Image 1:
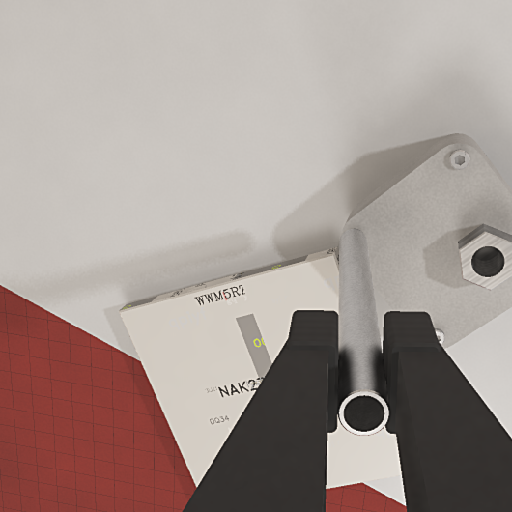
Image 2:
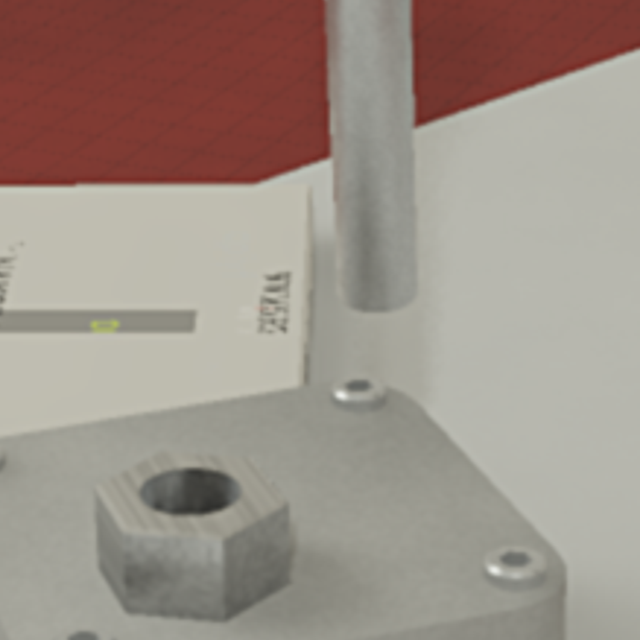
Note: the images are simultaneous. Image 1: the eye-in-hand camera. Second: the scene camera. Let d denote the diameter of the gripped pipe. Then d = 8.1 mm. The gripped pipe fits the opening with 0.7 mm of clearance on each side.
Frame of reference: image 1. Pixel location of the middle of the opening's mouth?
(488, 261)
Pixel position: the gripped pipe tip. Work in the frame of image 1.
(353, 242)
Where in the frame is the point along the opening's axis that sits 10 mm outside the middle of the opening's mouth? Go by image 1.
(490, 273)
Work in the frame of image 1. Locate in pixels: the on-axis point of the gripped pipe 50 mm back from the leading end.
(357, 304)
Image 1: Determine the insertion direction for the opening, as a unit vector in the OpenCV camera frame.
[0.16, -0.34, 0.93]
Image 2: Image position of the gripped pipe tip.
(377, 292)
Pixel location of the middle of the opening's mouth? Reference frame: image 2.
(190, 491)
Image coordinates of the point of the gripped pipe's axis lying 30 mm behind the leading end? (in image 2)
(368, 28)
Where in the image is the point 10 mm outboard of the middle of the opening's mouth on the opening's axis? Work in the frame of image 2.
(187, 393)
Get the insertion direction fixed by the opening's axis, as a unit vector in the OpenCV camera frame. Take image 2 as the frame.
[0.05, 0.92, 0.39]
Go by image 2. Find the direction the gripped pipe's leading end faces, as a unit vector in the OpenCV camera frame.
[0.09, 0.85, 0.51]
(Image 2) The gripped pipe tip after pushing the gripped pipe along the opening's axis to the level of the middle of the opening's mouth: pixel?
(377, 330)
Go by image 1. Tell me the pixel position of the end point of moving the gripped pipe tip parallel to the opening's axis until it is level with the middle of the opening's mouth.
(354, 238)
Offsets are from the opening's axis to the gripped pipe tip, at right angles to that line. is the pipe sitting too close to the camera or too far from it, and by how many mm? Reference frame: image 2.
too far from the camera, 34.8 mm
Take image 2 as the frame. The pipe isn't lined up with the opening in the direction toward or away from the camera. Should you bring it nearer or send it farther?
Nearer
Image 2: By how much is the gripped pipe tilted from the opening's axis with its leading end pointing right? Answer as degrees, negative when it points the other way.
+2
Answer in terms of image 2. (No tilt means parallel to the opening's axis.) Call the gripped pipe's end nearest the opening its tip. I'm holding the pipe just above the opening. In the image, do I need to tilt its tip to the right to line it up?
No
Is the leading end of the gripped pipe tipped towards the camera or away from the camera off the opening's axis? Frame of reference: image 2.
away
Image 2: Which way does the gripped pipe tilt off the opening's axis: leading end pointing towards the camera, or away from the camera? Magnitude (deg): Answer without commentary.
away, 8 degrees
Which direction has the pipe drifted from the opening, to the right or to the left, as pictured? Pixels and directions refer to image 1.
It has drifted to the left.
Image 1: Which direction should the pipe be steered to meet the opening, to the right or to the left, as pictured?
It should be steered to the right.
